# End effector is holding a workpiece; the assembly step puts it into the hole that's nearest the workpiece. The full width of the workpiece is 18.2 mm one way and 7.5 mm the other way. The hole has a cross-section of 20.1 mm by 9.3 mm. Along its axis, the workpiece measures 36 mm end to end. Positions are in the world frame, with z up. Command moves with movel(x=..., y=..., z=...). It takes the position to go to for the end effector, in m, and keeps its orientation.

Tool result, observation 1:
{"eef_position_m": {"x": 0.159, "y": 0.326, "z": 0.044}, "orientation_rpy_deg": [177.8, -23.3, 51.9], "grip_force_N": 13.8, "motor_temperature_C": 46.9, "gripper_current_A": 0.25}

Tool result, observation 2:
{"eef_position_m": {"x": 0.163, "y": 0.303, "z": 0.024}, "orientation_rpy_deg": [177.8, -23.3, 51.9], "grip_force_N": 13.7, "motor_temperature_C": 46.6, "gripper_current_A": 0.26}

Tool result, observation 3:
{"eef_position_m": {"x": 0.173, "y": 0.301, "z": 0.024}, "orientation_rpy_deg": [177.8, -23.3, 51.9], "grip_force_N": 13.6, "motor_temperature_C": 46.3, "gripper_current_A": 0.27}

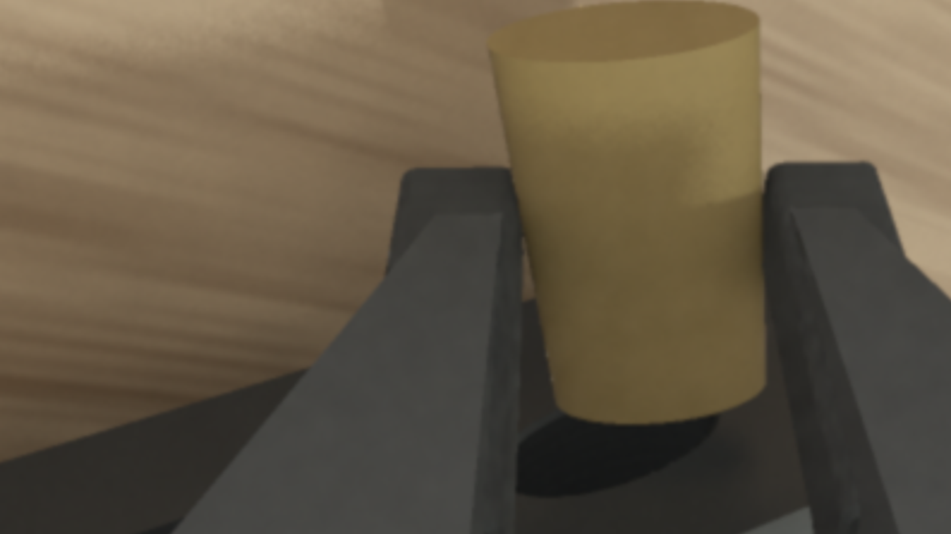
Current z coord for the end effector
0.024
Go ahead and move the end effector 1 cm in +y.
movel(x=0.173, y=0.311, z=0.024)
